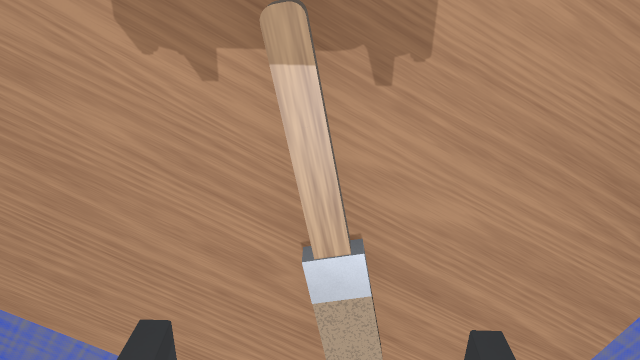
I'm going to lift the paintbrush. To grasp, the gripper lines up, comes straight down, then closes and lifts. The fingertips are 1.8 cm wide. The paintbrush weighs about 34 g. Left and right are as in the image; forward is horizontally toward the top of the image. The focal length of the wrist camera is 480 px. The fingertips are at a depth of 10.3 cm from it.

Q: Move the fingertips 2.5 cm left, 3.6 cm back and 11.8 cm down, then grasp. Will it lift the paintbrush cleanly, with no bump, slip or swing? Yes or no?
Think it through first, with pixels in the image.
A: Open fingertips: [205, 215] and [337, 219]
Their height above the table: 0.9 cm
Way in: a finger hits the paintbrush at [337, 238].
Answer: No

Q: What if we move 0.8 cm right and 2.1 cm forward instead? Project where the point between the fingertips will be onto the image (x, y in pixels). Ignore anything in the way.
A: [359, 280]

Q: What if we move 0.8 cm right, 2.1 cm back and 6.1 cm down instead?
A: [345, 266]

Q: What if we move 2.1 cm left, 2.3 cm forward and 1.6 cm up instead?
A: [186, 327]

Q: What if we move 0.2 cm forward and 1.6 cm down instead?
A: [320, 299]

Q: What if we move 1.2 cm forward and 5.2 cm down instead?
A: [323, 195]
